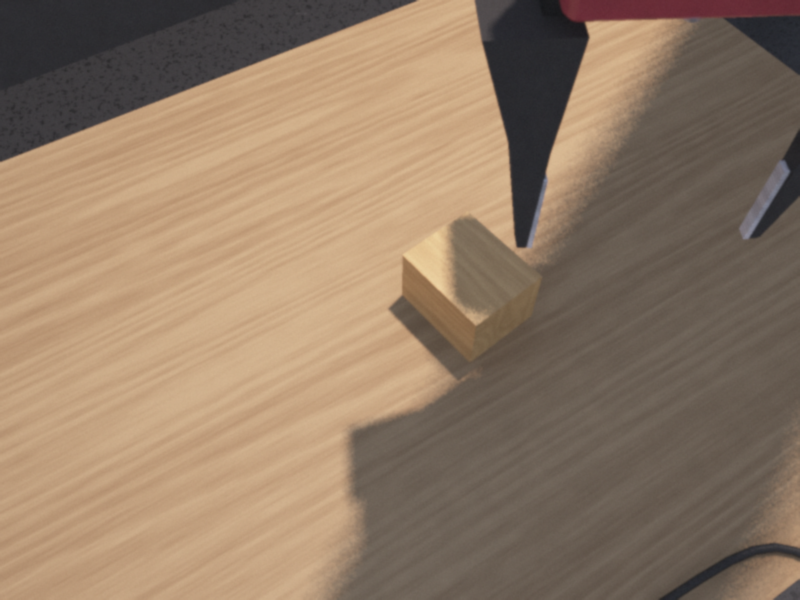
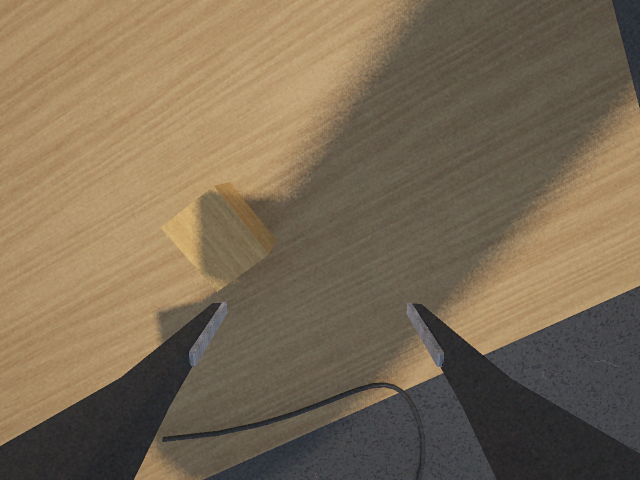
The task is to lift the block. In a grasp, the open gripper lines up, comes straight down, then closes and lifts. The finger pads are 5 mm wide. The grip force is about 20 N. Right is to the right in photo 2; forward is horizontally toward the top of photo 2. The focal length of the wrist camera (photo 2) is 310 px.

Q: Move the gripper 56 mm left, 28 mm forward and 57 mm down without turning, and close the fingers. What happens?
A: It's held firmly, and lifts cleanly.

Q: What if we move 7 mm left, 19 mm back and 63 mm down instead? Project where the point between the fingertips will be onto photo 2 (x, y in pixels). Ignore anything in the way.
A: (307, 289)

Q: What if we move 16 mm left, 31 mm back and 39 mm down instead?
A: (290, 324)

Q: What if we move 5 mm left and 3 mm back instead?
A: (306, 314)

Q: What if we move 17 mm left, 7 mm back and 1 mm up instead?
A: (278, 322)

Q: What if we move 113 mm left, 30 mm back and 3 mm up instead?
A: (65, 373)

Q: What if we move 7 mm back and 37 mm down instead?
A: (317, 287)
